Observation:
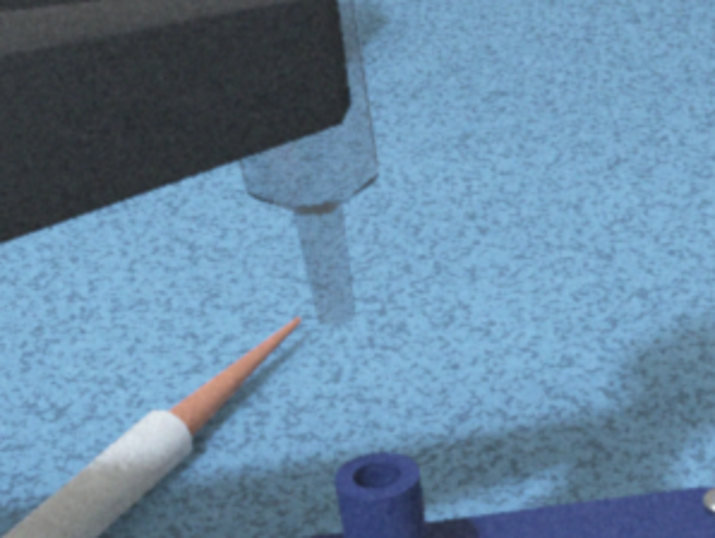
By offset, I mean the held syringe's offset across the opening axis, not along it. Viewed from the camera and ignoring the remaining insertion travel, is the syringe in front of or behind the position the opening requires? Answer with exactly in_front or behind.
behind

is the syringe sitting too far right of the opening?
no

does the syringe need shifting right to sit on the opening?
yes
